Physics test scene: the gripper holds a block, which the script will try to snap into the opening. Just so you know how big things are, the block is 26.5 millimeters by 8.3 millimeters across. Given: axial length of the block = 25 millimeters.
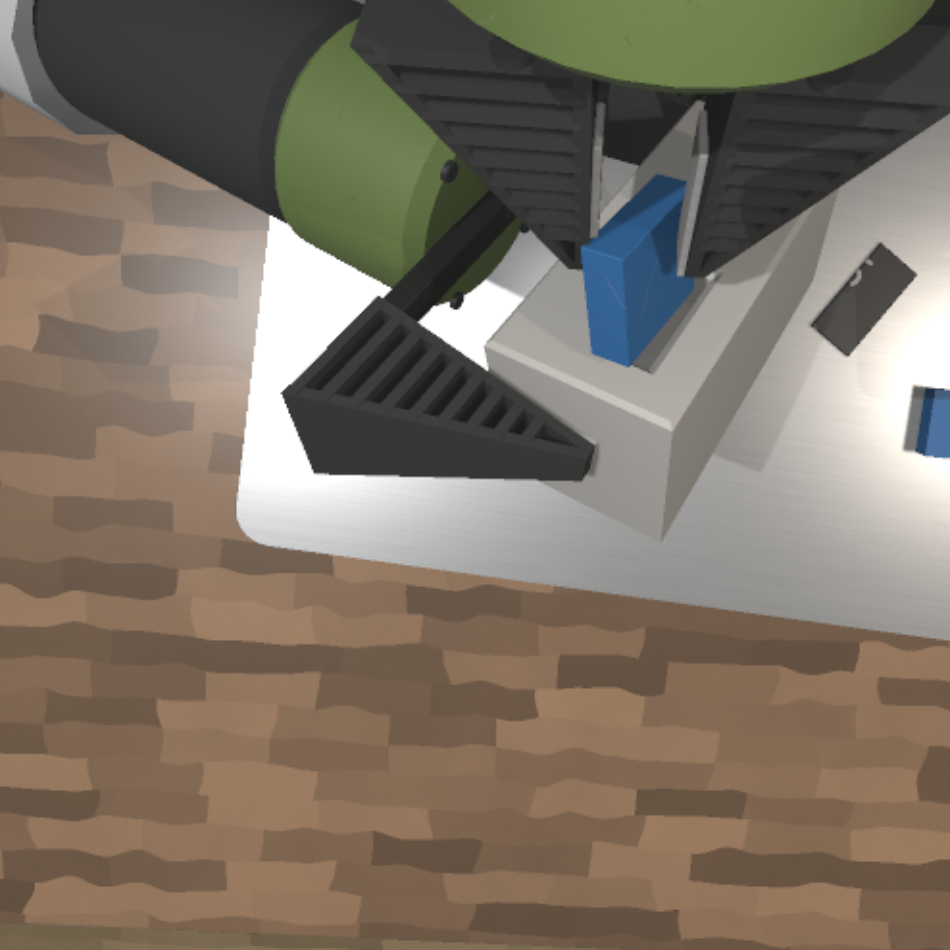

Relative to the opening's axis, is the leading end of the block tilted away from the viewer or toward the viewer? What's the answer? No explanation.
toward
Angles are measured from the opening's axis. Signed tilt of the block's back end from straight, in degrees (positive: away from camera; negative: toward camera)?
+7°
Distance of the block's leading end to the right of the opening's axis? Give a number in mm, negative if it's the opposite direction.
-2.9
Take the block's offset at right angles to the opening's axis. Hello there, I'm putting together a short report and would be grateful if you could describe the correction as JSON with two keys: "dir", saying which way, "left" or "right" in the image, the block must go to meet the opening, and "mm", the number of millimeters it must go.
{"dir": "right", "mm": 2.9}
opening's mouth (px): [659, 307]
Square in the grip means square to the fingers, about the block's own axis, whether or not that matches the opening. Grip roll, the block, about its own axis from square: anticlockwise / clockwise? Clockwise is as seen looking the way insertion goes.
clockwise
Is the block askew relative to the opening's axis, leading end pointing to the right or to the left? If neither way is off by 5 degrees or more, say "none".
none
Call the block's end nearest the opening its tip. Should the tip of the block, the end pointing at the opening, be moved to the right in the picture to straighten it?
No
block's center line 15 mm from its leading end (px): [642, 258]
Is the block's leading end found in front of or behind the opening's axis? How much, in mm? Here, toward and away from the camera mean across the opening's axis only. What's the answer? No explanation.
5.3 mm in front
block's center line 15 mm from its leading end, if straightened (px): [647, 265]
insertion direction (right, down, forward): [0.00, 0.60, 0.80]
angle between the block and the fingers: 16 degrees
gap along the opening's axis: 1.7 mm
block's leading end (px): [644, 320]
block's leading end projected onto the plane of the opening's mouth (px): [644, 326]
